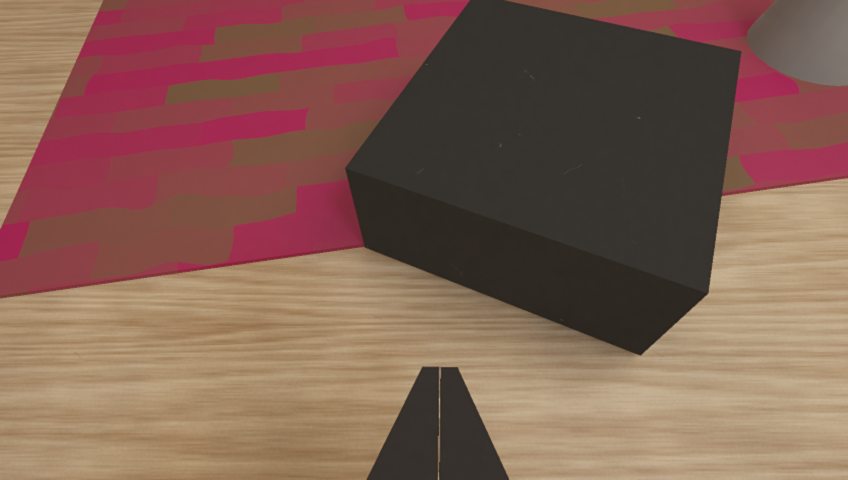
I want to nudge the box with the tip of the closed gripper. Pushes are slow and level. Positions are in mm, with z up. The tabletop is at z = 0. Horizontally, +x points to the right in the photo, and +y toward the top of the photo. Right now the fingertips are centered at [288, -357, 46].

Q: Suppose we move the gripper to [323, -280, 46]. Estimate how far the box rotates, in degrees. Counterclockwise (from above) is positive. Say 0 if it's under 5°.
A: 0
